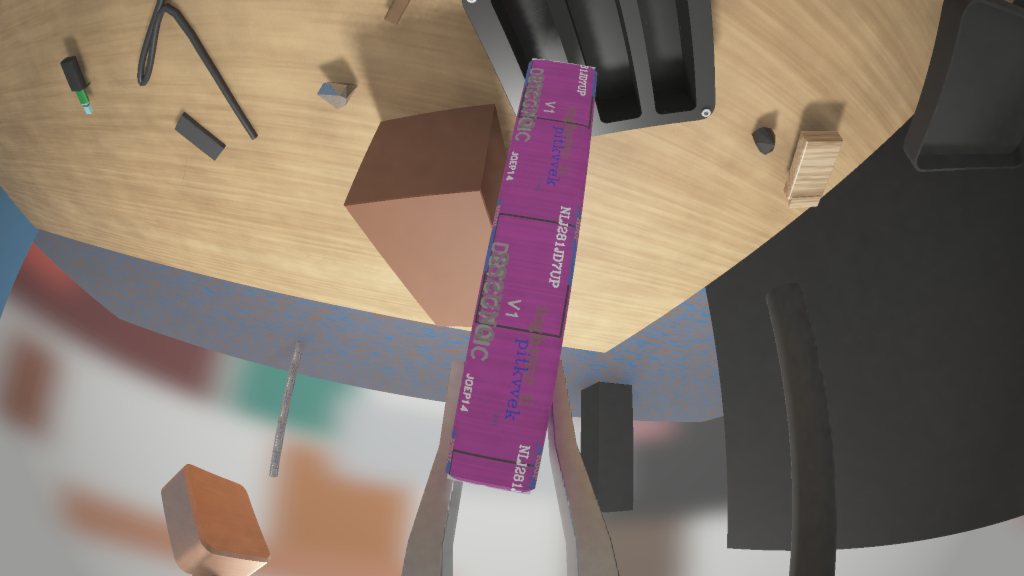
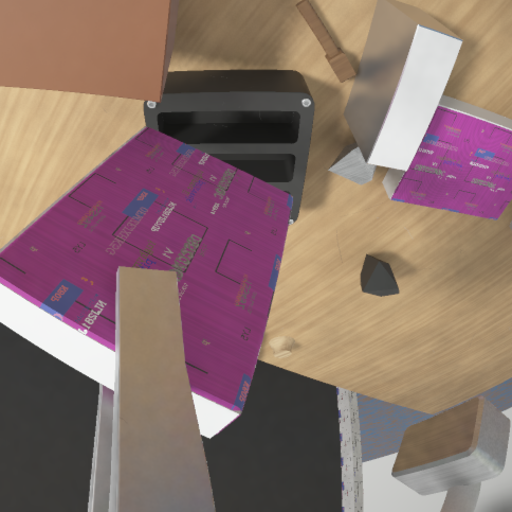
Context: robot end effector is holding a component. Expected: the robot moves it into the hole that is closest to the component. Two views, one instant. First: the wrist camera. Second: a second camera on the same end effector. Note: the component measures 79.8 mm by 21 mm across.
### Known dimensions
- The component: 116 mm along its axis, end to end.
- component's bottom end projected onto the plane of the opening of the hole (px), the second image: (213, 130)
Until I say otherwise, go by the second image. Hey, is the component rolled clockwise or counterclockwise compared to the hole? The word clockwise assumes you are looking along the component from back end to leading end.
clockwise
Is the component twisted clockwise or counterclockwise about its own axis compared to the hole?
clockwise
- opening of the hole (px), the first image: (544, 66)
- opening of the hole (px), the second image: (228, 127)
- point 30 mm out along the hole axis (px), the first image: (544, 100)
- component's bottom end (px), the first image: (555, 132)
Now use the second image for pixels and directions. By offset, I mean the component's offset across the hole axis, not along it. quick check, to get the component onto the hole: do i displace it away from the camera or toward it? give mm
toward the camera, 1.9 mm
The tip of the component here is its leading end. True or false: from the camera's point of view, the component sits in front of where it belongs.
False
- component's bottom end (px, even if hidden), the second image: (212, 176)
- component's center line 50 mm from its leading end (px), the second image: (178, 232)
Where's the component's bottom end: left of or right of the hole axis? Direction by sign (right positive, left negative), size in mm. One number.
-8.9
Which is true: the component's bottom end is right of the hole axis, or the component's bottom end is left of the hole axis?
left
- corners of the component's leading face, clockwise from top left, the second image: (145, 126), (293, 197), (276, 226), (136, 158)
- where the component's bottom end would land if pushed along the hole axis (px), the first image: (553, 80)
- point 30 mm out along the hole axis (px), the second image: (230, 159)
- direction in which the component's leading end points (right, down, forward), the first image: [0.18, -0.96, 0.19]
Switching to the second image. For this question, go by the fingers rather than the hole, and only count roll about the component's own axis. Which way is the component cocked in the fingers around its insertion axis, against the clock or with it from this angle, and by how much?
Against the clock, 3°
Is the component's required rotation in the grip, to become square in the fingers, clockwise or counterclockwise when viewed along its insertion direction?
Clockwise
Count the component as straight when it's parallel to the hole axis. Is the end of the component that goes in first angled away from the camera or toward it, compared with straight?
away
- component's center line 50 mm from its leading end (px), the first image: (535, 254)
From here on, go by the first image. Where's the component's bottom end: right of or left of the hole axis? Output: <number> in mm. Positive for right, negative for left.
4.2
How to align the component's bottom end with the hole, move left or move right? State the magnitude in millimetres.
left, 4.2 mm
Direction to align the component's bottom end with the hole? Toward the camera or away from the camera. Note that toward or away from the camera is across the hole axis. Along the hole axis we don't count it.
toward
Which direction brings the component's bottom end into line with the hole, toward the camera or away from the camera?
toward
